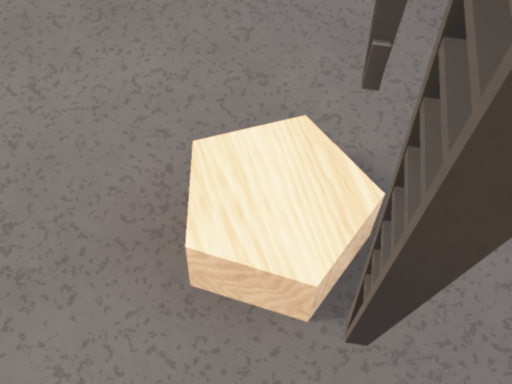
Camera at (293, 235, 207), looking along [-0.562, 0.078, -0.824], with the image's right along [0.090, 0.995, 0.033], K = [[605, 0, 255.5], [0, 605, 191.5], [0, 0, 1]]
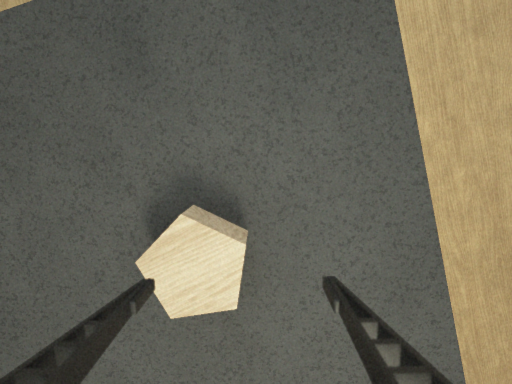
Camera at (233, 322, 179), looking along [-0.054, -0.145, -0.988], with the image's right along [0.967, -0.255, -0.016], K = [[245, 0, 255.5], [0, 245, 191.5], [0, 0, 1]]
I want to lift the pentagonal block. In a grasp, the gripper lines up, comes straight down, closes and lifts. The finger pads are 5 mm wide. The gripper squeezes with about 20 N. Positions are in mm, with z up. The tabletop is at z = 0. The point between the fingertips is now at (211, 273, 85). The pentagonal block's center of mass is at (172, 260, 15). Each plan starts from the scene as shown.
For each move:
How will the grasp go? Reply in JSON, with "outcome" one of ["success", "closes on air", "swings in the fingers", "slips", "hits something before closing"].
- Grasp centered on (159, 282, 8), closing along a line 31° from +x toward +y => {"outcome": "success"}
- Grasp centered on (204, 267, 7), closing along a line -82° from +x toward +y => {"outcome": "slips"}
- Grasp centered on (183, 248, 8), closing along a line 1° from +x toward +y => {"outcome": "hits something before closing"}
